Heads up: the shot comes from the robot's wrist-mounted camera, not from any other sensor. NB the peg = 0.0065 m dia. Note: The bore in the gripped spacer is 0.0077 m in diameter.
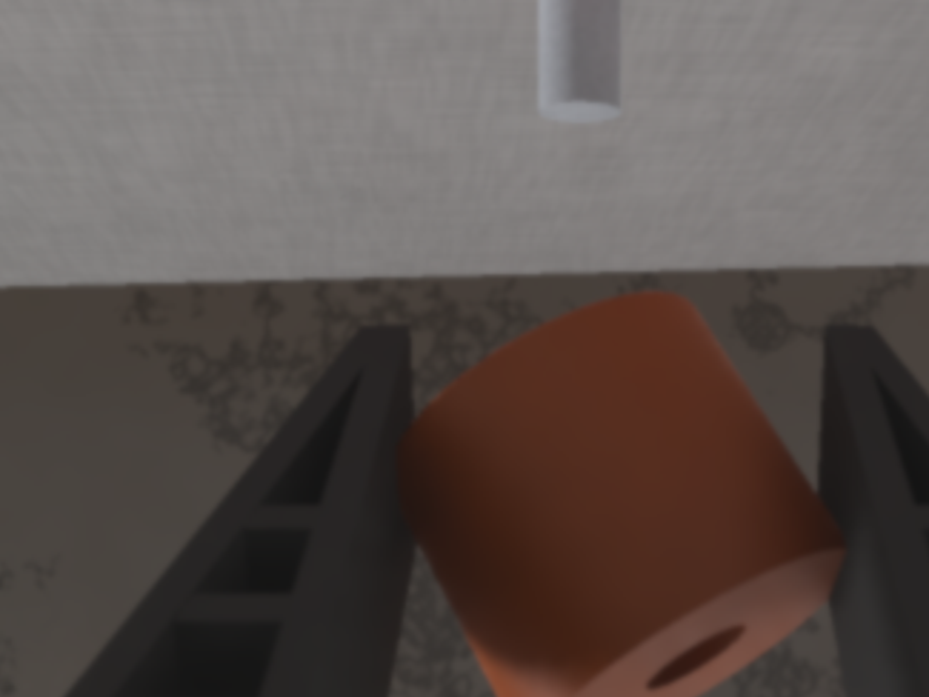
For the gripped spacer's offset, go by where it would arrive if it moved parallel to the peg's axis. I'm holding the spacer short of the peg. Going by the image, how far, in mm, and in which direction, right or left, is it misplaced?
2 mm, left
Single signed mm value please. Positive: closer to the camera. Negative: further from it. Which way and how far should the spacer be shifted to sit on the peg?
-7
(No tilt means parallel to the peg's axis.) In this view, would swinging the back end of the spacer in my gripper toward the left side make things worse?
No
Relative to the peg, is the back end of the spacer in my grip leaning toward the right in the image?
Yes
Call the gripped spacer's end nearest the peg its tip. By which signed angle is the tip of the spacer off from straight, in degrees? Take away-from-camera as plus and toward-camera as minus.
+18°
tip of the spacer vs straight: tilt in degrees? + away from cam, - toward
+18°
